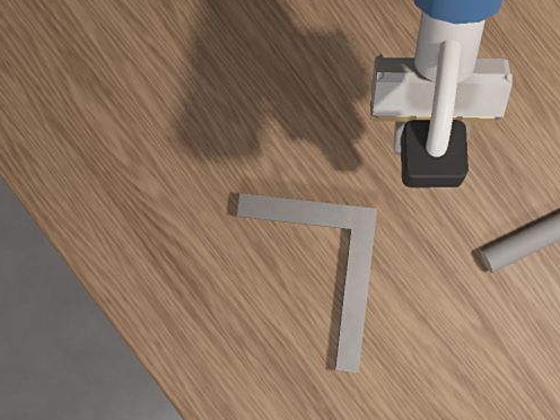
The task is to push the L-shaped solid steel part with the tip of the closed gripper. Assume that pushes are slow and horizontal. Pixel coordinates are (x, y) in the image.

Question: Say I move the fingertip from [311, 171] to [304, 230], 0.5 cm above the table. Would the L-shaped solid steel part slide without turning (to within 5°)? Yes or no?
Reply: No
